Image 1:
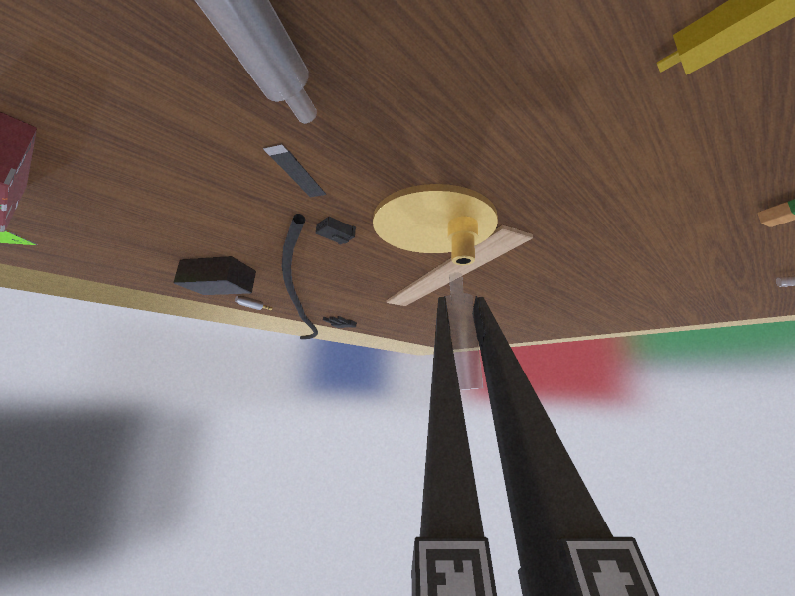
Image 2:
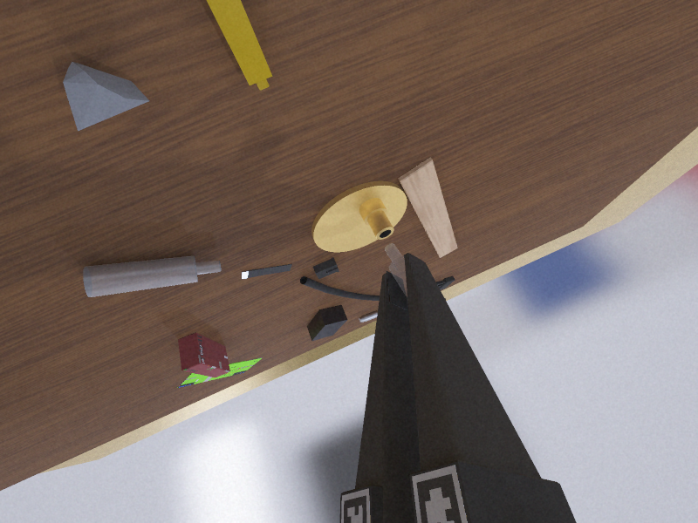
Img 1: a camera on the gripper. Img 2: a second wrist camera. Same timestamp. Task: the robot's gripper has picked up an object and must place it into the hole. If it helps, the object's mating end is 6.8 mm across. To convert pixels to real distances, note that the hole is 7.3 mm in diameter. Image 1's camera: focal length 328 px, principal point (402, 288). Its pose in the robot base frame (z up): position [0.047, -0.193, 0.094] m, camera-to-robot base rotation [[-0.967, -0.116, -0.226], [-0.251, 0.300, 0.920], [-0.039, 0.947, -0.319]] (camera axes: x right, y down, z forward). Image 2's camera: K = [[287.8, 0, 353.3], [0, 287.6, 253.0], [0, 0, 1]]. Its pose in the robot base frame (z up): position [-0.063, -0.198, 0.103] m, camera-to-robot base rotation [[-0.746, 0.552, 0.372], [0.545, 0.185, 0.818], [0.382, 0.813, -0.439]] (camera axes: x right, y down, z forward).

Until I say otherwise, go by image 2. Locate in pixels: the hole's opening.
(385, 233)
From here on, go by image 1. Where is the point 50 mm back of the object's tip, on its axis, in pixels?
(465, 374)
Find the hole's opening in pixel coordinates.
(463, 261)
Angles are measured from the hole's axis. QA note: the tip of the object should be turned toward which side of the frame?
Right
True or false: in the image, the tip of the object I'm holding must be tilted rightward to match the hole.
True
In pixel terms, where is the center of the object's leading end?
(455, 274)
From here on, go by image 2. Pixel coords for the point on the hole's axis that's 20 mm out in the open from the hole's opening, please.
(400, 261)
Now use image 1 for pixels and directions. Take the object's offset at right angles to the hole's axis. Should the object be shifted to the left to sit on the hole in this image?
No
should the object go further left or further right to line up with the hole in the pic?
further right
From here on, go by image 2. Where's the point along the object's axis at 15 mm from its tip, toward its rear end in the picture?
(402, 266)
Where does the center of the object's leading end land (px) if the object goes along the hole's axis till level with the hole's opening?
(384, 238)
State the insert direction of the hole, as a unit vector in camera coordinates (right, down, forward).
[-0.38, -0.81, 0.44]
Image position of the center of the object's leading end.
(389, 246)
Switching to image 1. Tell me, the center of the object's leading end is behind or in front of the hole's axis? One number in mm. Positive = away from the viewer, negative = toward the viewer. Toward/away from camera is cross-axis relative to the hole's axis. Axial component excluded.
2.4
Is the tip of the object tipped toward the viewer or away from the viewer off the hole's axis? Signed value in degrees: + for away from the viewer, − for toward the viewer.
-1
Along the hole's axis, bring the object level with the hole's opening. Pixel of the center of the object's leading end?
(455, 263)
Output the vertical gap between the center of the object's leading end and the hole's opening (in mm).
6.5 mm
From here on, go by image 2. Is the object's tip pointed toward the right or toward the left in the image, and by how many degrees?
Toward the left, 4°
